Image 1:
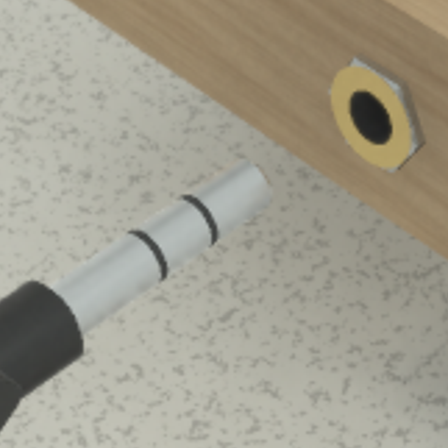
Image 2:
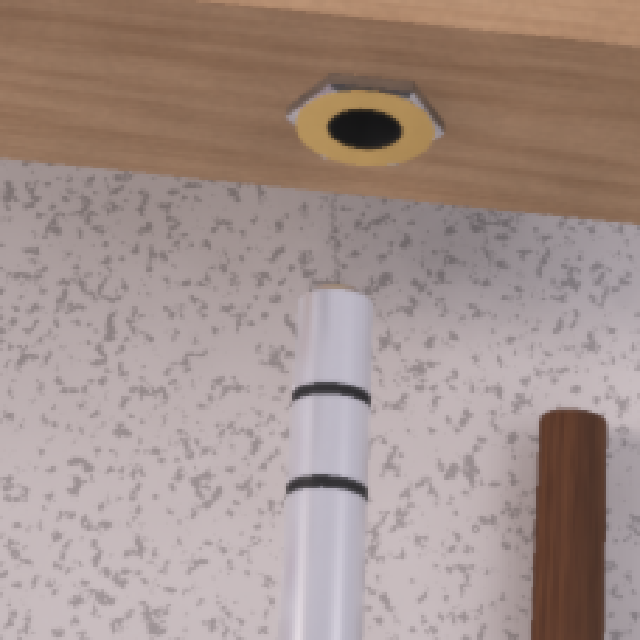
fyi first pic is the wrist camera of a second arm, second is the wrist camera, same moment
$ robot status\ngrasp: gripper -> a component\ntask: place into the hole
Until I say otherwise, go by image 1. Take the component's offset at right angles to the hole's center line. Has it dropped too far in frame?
No

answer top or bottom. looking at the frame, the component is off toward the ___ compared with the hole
top

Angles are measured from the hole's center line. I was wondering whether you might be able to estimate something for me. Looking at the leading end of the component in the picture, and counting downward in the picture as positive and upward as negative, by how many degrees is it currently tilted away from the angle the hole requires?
-2°

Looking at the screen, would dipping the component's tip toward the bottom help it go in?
Yes

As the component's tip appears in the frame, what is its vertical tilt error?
Tip tilted up

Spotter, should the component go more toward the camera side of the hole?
Yes

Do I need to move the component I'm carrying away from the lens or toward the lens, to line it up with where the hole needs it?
I need to move it toward the lens.

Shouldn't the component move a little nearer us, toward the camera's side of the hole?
Yes
